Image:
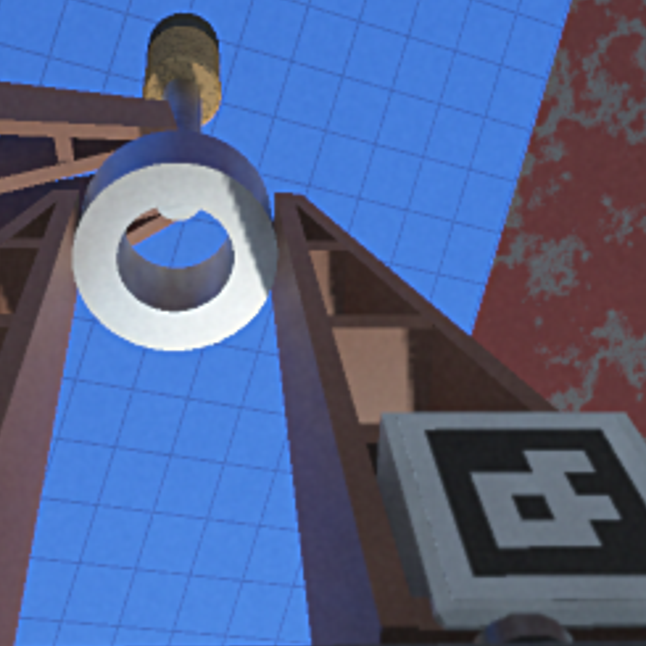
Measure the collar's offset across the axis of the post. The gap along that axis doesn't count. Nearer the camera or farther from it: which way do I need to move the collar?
Farther from it.
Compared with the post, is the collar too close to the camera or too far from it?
Too close
